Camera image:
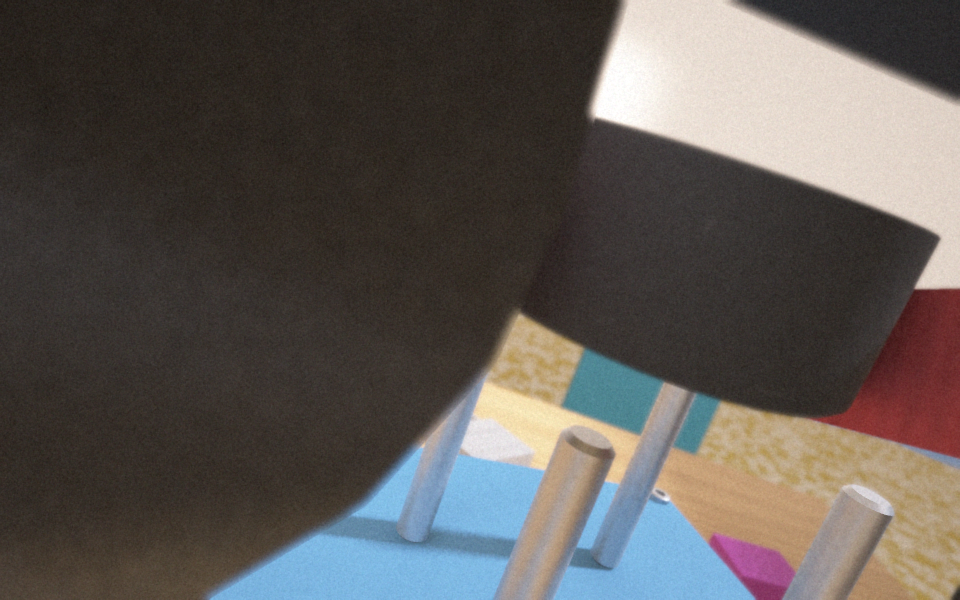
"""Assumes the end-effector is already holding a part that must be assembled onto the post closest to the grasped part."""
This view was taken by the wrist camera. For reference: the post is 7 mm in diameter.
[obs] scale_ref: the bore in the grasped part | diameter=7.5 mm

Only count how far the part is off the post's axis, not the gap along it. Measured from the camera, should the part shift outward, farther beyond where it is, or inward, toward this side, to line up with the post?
Inward
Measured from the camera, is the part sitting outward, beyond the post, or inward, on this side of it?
Outward
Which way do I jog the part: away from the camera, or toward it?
toward
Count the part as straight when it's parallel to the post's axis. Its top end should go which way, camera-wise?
Away from the camera.
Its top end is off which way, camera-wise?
Toward the camera.
